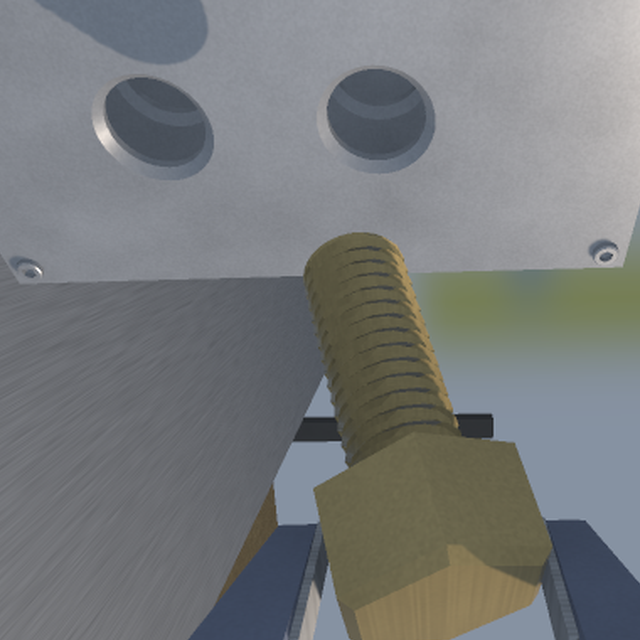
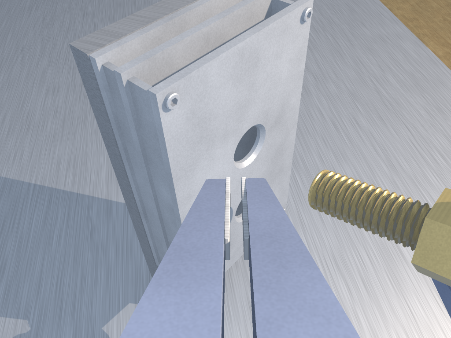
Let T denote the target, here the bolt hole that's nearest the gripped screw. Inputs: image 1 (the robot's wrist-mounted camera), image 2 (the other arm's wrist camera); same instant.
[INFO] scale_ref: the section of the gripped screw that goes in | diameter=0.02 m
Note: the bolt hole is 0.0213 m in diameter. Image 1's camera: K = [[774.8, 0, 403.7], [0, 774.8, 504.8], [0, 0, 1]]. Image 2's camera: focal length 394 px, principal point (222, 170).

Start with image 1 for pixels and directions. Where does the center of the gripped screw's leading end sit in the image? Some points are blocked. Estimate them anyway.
(352, 270)
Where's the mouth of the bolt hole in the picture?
(376, 123)
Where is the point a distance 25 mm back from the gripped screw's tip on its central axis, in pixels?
(381, 372)
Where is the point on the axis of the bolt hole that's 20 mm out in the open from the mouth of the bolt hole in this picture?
(374, 187)
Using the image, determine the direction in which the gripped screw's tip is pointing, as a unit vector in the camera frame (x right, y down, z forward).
[-0.23, -0.86, 0.46]
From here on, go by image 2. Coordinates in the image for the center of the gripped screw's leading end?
(319, 188)
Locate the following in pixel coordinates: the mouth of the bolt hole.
(250, 146)
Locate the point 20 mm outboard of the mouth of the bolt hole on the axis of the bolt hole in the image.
(281, 165)
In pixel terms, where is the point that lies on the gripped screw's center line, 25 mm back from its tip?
(369, 207)
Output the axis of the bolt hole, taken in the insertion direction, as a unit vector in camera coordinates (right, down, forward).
[-0.73, -0.48, 0.48]
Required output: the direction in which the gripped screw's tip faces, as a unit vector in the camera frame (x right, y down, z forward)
[-0.71, -0.30, 0.63]
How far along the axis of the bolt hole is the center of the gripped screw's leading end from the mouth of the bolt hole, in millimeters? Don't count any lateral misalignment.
40.2 mm
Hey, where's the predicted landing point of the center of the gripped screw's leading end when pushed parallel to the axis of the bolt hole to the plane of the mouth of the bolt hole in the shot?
(252, 149)
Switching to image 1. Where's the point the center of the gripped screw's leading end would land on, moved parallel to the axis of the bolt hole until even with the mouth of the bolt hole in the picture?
(358, 133)
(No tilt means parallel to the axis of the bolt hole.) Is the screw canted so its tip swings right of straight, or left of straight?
Left
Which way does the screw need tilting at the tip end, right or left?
Right
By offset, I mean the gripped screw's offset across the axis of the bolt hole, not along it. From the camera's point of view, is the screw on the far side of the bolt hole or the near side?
The far side
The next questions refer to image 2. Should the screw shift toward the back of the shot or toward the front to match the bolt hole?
Toward the front
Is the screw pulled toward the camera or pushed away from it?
pushed
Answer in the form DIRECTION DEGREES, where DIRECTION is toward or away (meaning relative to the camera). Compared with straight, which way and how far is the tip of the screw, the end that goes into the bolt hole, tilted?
away 10
